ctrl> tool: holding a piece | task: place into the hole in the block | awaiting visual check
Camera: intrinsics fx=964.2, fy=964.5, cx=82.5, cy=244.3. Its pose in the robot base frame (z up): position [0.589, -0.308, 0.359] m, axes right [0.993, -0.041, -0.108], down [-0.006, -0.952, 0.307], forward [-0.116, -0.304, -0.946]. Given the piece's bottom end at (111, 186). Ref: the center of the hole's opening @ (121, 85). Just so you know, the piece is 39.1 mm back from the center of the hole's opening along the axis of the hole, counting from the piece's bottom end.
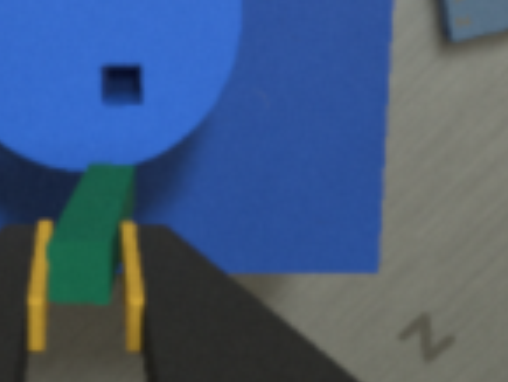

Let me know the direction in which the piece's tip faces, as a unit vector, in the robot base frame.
[0.00, -0.03, -1.00]
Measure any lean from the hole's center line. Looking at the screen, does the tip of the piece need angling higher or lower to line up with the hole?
Higher
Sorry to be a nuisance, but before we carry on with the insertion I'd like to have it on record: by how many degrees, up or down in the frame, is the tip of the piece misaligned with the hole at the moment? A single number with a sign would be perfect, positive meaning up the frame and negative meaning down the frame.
-1.8°
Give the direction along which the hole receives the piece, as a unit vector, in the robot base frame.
[0.00, 0.00, -1.00]
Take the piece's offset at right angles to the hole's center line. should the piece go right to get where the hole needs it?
no
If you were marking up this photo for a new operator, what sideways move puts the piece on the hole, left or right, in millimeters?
Left, 1 mm
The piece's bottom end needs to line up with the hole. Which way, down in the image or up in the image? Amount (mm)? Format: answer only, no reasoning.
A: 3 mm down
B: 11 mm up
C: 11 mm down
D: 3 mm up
B
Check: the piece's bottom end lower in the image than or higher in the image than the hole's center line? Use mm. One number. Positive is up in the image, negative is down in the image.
-11
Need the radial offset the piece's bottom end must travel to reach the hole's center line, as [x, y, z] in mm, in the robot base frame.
[-0.7, 11.2, 0.0]
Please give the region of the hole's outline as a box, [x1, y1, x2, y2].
[100, 64, 142, 106]
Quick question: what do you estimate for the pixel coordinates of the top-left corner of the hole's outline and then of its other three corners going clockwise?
(100, 65), (141, 64), (142, 105), (101, 106)
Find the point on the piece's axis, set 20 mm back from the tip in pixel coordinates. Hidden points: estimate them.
(100, 216)
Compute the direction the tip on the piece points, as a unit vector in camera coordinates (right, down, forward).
[0.11, -0.28, 0.95]
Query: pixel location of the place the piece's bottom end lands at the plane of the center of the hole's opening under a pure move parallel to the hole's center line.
(126, 139)
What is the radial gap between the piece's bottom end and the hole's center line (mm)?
11
